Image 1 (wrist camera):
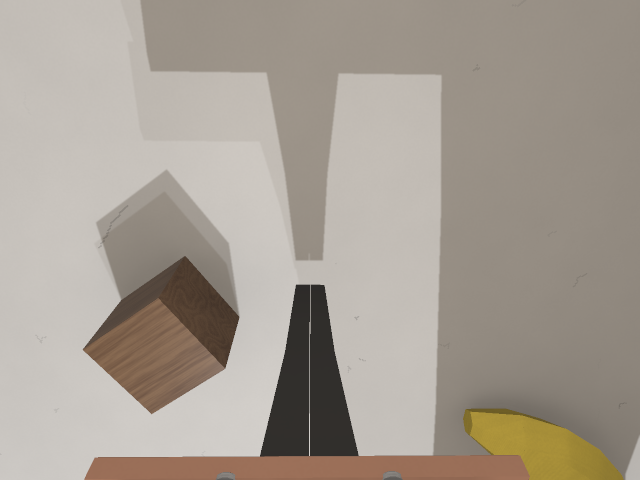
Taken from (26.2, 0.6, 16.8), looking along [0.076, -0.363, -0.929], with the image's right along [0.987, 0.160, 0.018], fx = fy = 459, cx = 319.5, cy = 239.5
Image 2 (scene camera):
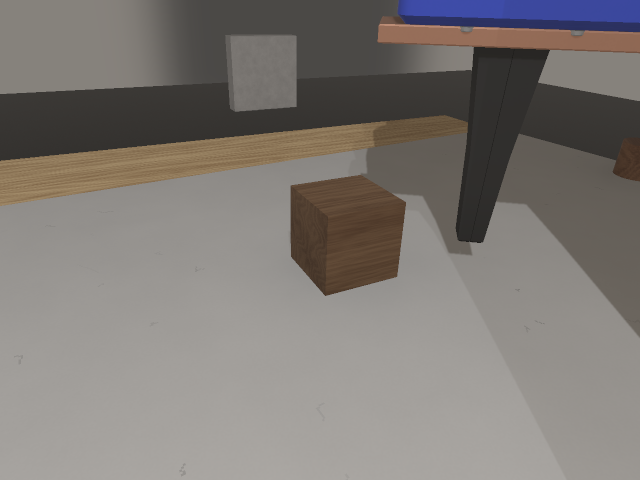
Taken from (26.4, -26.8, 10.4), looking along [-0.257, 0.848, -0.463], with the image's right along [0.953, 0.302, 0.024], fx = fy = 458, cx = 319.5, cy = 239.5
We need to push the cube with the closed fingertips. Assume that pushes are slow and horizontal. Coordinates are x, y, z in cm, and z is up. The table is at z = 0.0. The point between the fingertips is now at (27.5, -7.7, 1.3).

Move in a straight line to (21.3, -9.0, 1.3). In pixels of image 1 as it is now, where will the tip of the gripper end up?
(144, 302)

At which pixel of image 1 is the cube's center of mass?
(169, 331)

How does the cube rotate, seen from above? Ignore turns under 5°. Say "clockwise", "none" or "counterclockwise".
counterclockwise
